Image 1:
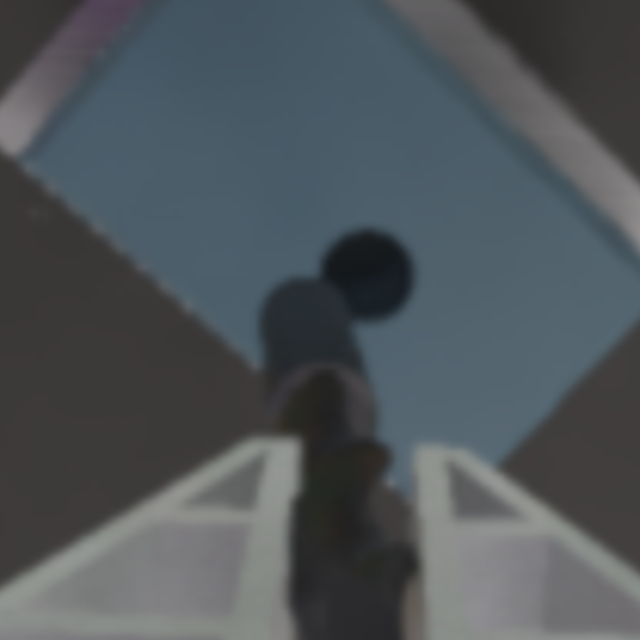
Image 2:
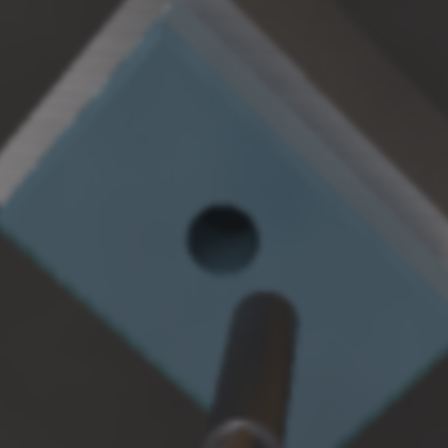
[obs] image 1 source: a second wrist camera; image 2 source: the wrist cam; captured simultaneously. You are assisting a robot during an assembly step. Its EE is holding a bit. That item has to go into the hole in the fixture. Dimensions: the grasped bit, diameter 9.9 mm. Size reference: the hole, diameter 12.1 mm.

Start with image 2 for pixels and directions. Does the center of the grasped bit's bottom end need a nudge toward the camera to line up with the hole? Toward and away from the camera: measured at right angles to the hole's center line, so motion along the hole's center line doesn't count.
Yes
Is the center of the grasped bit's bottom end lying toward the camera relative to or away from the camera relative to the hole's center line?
Away
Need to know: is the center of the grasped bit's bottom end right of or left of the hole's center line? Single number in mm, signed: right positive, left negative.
8.4
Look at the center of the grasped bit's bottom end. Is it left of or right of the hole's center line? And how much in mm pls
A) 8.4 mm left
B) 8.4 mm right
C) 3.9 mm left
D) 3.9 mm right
B
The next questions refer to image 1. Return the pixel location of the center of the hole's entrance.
(367, 277)
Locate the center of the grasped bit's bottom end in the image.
(303, 319)
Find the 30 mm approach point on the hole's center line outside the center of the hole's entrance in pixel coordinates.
(379, 342)
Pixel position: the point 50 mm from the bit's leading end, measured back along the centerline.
(328, 445)
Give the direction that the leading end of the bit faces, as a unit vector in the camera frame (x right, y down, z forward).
[-0.07, -0.34, 0.94]
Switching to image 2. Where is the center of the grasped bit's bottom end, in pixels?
(265, 320)
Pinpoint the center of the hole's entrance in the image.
(222, 240)
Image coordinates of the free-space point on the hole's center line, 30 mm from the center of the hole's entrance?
(209, 302)
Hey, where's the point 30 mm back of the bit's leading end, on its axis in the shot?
(249, 414)
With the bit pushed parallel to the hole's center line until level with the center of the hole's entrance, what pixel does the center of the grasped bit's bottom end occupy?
(272, 256)
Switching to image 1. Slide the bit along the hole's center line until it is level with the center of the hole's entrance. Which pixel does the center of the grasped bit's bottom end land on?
(301, 257)
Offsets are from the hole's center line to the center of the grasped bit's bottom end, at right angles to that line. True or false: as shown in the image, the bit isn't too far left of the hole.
False
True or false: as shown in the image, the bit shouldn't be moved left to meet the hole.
True
